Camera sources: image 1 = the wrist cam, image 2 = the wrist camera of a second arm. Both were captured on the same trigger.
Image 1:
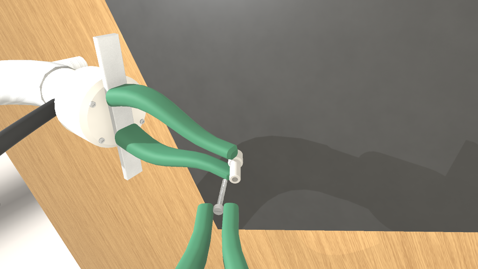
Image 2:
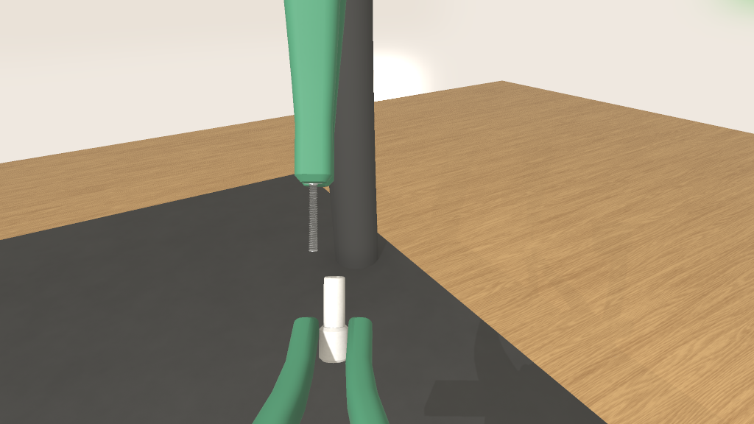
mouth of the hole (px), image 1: (234, 179)
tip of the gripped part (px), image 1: (225, 180)
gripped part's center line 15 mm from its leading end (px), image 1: (220, 198)
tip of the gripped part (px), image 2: (313, 250)
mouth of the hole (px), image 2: (334, 276)
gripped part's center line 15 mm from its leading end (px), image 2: (313, 205)
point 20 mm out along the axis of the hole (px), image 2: (334, 218)
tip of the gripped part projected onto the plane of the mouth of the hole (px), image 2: (313, 278)
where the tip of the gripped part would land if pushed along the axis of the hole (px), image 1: (225, 171)
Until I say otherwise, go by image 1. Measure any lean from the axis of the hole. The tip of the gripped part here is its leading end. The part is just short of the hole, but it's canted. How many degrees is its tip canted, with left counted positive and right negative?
-6°
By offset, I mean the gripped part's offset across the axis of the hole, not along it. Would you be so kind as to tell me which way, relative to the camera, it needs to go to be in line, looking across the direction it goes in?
Away from the camera
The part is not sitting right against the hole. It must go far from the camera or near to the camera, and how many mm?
Far from the camera, by 6 mm.
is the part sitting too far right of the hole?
no
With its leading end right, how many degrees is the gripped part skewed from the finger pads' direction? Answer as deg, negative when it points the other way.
6
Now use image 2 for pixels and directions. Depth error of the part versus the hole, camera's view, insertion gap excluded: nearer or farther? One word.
nearer
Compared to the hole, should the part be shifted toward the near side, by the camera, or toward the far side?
Toward the far side, 5 mm.
